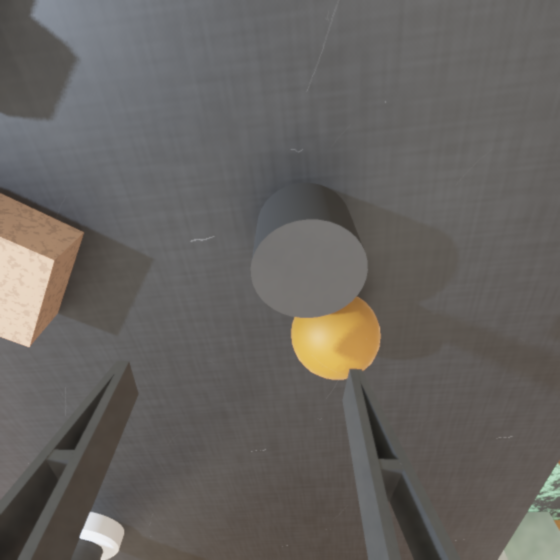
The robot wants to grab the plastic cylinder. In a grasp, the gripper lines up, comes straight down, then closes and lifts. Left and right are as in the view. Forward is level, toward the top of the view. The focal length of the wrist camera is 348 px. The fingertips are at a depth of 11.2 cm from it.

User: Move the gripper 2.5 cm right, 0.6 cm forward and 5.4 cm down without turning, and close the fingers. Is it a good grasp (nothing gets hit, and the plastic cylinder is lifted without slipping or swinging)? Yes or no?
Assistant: No

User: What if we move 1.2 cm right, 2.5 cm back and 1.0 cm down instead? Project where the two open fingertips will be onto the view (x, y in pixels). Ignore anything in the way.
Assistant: [190, 401] and [366, 406]

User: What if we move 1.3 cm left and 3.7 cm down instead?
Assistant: [133, 306] and [299, 312]

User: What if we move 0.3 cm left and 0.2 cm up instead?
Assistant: [121, 383] and [336, 390]

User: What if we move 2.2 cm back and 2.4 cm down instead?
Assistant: [167, 367] and [331, 372]
